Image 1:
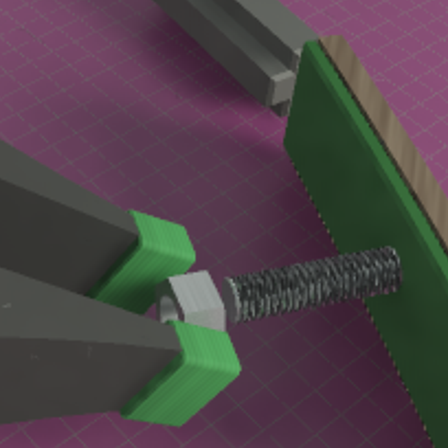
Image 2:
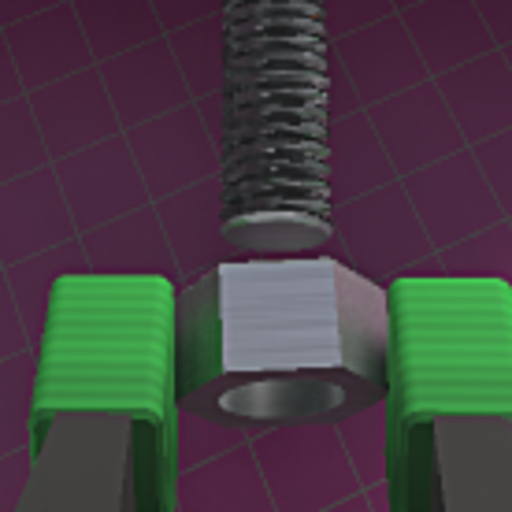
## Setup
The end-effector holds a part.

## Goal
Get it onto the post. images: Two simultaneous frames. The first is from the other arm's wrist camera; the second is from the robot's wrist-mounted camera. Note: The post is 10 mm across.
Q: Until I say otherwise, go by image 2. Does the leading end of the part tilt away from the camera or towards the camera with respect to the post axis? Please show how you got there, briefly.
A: If it were straight, the part would be seen about 76° from end-on
It's seen about 71° from end-on
Its rear end leans 76 - 71 = 5° towards the camera, so its leading end points away from the camera
So: away
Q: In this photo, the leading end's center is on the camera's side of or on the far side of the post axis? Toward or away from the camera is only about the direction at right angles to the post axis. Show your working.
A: Image 2: leading end at (276, 293), post at (276, 236)
Image 1: leading end at (208, 312), post at (229, 300)
Let g be the gap along the axis, d the offset away from image 2's camera, and s the offset to the right in image 2
s ≈ 0.0 mm
In image 2 it looks 4.6 mm out along the axis: 0.96 g + 0.27 d = 4.6
In image 1 it looks 1.6 mm across the axis (down is positive): 0.57 d + 0.82 s = 1.6
Solving: g = 4.0 mm, d = 2.8 mm
So: far side
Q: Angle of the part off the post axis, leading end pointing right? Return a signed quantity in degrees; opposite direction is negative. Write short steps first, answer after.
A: Leading end at (276, 293)
10 mm back along its center line: (284, 418)
If it were straight, that would be at (277, 421)
The difference has a component of 6.9 px right
At about 12.22 px/mm, that's 6.9 / 12.22 = 0.6 mm
Its rear end leans asin(0.6 / 10) = 3° that way, so its leading end points left
So: -3
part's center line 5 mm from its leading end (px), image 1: (186, 317)
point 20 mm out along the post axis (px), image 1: (133, 319)
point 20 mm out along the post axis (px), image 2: (277, 498)
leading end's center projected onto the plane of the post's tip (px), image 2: (276, 245)
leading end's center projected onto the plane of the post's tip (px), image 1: (227, 309)
